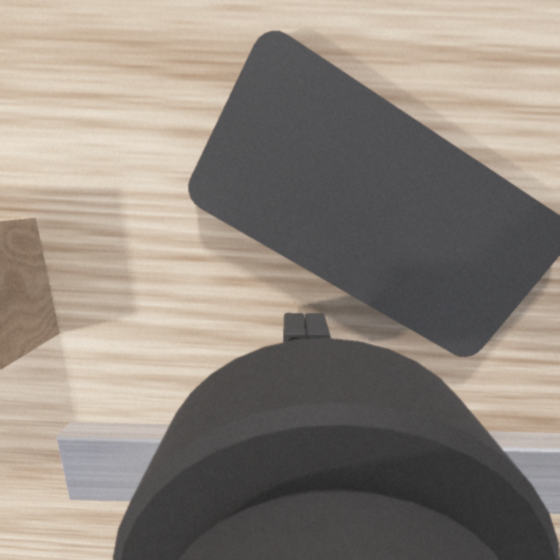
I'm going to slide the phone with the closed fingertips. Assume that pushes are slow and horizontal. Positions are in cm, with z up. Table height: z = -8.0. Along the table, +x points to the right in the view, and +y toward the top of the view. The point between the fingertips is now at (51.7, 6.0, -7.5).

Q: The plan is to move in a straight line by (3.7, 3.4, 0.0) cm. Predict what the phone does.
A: It slides, and turns counterclockwise by about 20° (seen from above).

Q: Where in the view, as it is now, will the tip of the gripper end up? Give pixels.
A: (388, 263)

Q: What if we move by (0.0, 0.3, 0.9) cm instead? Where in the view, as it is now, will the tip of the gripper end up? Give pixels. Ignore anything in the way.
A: (304, 337)

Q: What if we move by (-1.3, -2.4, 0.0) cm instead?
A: (275, 379)
